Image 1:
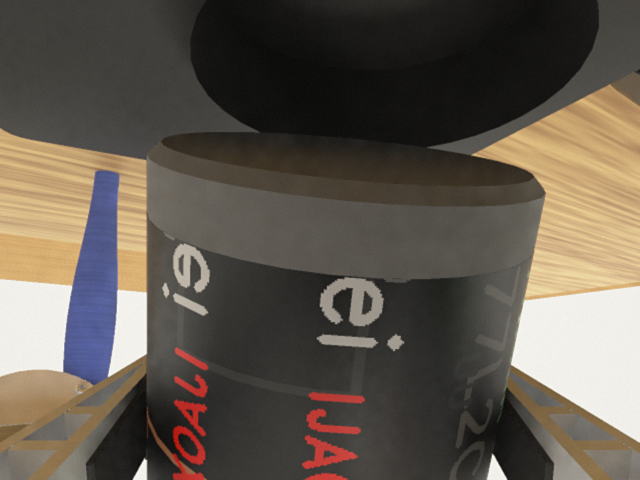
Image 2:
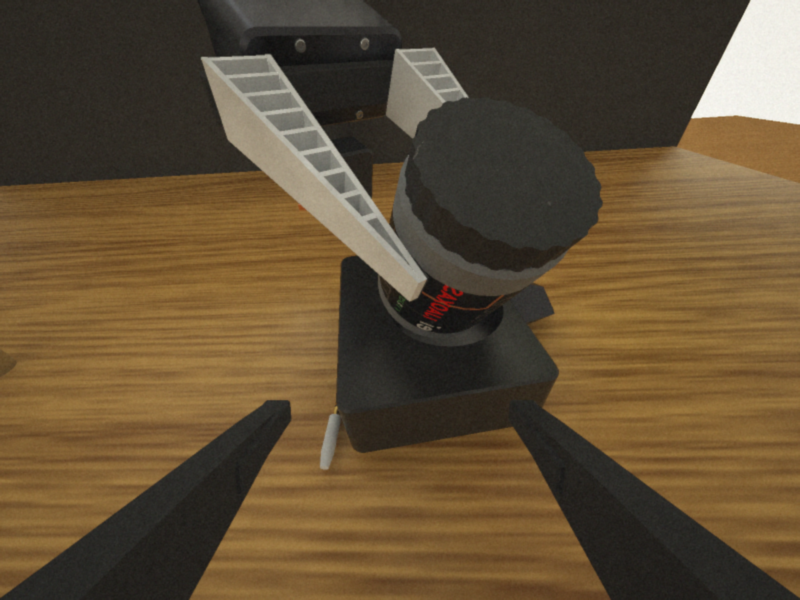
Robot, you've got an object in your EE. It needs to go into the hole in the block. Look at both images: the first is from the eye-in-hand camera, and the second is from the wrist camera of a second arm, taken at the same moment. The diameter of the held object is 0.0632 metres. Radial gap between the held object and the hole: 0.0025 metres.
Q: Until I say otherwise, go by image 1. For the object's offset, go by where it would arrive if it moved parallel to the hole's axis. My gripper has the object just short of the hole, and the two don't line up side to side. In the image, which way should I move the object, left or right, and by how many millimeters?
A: Right, 7 mm
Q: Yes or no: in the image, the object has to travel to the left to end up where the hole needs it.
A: No
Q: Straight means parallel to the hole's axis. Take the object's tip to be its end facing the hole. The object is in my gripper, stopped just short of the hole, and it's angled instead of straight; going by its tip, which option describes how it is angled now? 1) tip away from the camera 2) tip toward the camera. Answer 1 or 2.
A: 2
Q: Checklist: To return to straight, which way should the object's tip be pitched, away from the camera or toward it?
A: The tip should be pitched 29.6° away from the camera.
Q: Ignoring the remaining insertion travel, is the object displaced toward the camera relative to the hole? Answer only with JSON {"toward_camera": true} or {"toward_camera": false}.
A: {"toward_camera": true}
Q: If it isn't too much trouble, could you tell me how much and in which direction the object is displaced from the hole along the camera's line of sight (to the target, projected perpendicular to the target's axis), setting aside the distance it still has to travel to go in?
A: 3 mm toward the camera
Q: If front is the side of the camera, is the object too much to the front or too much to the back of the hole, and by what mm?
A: Too much to the front, 3 mm.
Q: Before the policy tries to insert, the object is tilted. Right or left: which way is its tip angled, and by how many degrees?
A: Right, 7.8 degrees
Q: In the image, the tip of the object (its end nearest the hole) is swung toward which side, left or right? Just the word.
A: right
